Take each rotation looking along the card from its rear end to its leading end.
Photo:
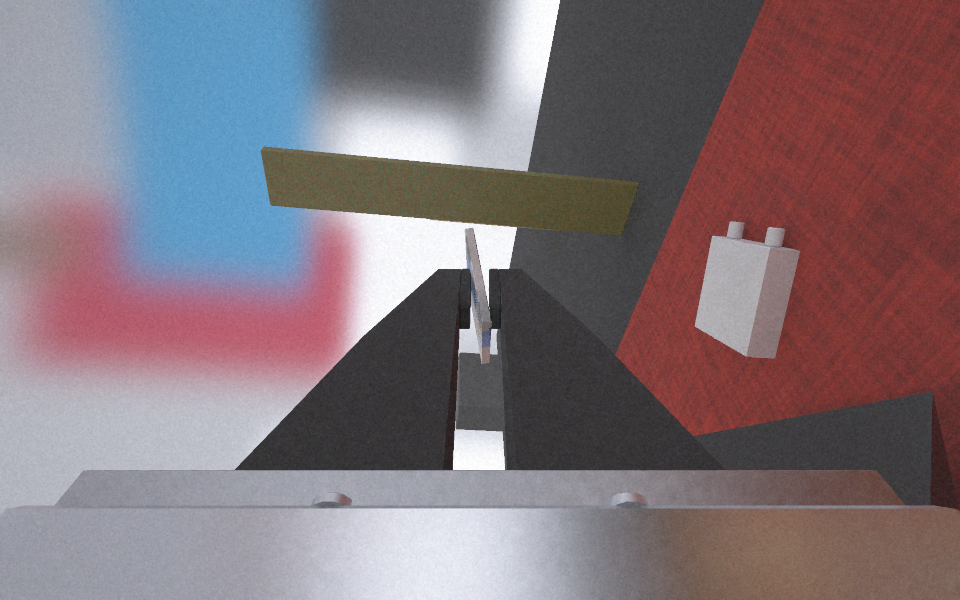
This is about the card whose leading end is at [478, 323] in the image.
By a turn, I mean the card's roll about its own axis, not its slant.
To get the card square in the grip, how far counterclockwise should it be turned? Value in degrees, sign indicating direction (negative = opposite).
-10
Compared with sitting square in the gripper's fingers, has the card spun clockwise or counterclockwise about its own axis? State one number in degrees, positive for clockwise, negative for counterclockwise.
-10
